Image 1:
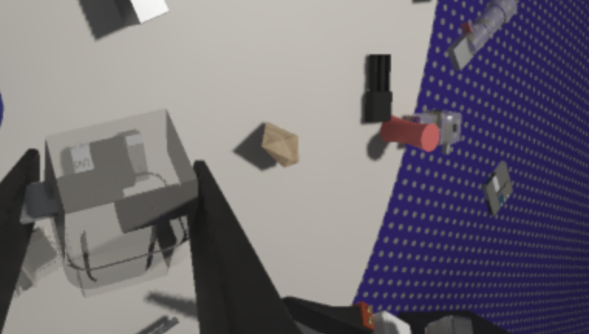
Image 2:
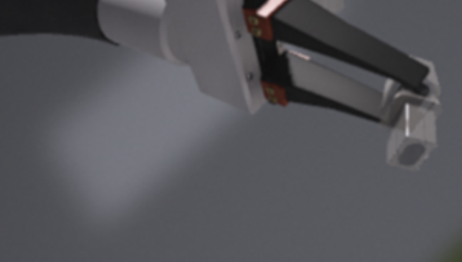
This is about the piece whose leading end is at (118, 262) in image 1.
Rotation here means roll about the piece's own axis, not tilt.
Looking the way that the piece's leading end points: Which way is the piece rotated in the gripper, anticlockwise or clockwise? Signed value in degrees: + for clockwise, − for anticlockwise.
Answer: -20
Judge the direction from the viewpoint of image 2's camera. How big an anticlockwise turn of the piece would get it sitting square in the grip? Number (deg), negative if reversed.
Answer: 20
